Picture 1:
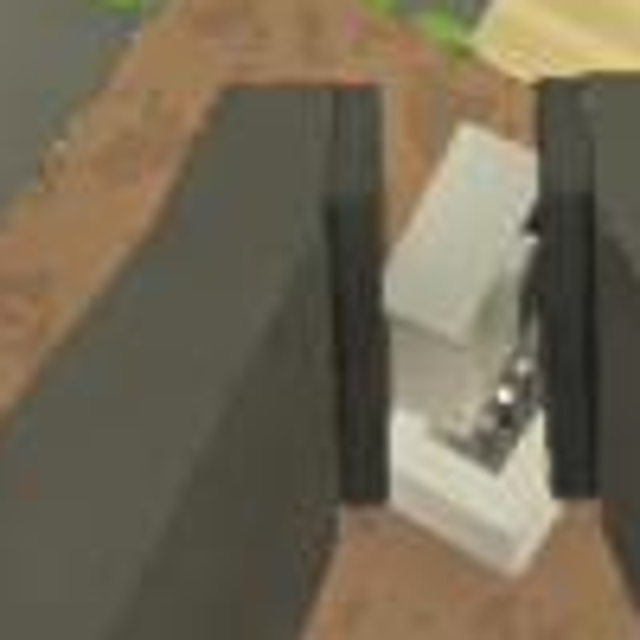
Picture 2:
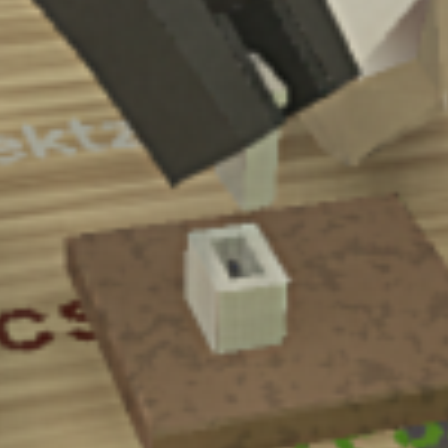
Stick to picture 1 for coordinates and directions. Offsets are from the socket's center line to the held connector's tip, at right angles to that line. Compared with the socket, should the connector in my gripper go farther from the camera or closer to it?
It should go farther from the camera.
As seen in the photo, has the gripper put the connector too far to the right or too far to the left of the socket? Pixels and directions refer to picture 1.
It has put it too far to the left.
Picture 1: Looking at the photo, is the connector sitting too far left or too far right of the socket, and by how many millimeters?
Too far left, 2 mm
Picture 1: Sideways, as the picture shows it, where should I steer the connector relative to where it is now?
Further right
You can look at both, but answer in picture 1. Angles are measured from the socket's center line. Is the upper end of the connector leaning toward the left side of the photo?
No
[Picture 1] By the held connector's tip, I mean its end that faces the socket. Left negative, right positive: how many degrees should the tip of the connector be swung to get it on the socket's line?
2°
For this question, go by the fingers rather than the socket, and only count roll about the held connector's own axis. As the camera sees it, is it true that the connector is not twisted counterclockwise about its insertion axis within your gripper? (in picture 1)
Yes
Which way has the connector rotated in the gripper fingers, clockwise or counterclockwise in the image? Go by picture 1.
Clockwise
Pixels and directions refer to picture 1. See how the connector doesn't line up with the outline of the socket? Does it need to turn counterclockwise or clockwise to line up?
clockwise
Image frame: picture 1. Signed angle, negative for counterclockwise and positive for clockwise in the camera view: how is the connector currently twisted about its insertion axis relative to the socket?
-6°
